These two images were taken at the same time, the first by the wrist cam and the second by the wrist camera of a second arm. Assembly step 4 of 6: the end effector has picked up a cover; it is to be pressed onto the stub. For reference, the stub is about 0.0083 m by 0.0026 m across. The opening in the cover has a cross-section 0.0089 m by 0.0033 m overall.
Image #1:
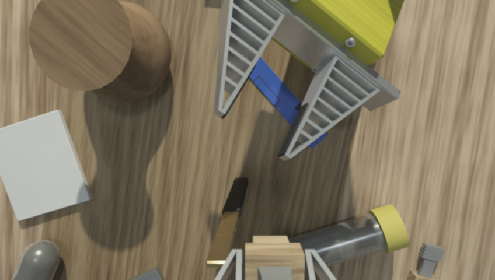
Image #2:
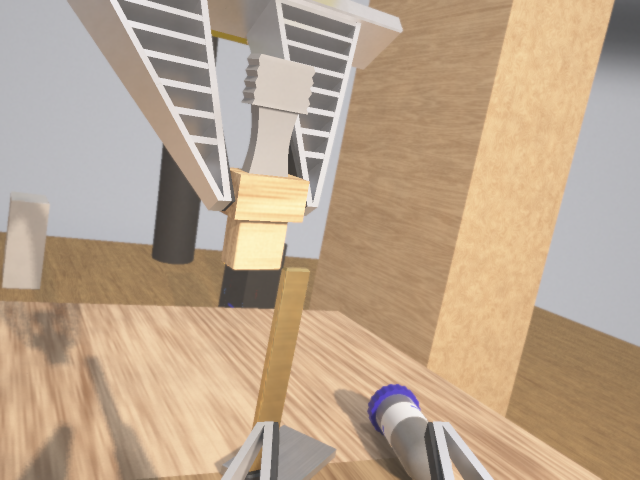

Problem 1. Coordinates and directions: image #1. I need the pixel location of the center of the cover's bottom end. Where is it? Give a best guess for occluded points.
[269, 244]
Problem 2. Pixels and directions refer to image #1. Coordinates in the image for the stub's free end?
[216, 265]
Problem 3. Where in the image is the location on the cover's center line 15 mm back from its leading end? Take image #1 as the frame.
[273, 262]
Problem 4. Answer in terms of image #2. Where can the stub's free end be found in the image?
[296, 267]
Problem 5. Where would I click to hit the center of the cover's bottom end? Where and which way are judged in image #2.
[250, 265]
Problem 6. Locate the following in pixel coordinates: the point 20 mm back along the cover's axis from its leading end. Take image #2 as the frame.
[263, 182]
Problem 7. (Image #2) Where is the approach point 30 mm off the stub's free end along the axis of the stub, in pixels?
[317, 159]
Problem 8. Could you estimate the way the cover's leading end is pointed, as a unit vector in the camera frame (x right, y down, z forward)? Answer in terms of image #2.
[-0.17, 0.96, 0.21]
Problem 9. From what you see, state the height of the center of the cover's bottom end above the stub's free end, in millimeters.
2.5 mm
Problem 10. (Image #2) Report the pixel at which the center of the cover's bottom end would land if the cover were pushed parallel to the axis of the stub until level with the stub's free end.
[248, 275]
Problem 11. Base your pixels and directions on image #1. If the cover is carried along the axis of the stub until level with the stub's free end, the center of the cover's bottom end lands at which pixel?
[269, 242]
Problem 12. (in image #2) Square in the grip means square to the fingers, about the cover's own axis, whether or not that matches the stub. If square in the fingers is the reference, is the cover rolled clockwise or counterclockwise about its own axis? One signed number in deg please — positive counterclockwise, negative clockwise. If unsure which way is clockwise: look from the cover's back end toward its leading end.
0
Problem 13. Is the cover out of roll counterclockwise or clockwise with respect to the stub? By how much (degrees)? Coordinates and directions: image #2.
0°
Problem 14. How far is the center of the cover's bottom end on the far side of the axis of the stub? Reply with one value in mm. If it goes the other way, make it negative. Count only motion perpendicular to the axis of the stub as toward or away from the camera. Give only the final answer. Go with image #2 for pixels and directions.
-19.0
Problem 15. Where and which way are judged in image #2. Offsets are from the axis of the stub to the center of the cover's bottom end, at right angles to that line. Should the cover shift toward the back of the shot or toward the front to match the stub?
Toward the back
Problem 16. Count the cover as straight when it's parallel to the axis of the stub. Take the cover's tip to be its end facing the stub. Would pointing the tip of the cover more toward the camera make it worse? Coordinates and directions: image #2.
No
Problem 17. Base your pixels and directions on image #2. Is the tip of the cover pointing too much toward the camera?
No
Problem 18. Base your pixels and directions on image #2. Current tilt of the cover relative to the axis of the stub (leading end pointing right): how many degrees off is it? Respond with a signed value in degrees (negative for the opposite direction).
1
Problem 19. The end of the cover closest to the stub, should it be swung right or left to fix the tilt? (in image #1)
It should be swung right.
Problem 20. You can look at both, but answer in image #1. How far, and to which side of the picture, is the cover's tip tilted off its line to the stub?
2° to the left
